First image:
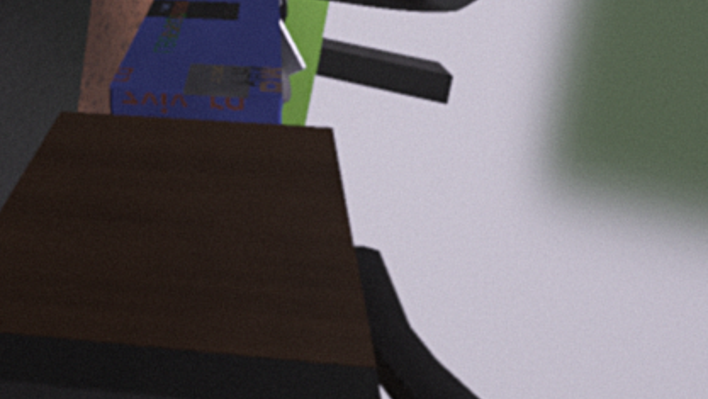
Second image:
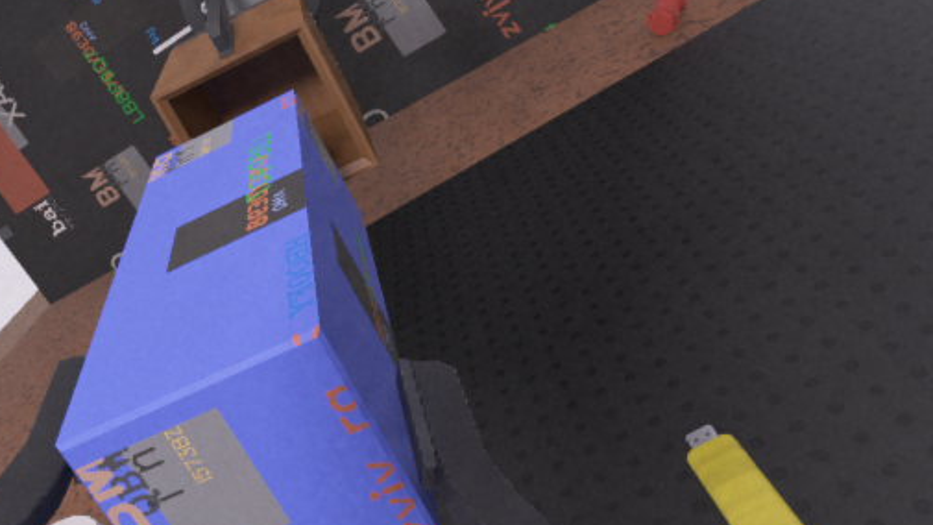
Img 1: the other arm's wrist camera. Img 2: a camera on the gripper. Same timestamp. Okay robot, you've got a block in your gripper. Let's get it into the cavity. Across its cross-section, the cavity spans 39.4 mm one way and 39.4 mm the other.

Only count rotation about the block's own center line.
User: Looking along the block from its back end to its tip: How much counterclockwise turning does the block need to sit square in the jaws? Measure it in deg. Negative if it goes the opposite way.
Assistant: -29
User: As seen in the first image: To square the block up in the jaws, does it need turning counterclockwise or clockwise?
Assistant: counterclockwise
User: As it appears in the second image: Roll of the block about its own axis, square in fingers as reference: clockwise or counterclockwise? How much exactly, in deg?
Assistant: counterclockwise, 29°
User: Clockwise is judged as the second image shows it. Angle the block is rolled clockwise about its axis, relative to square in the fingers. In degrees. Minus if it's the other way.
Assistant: -29
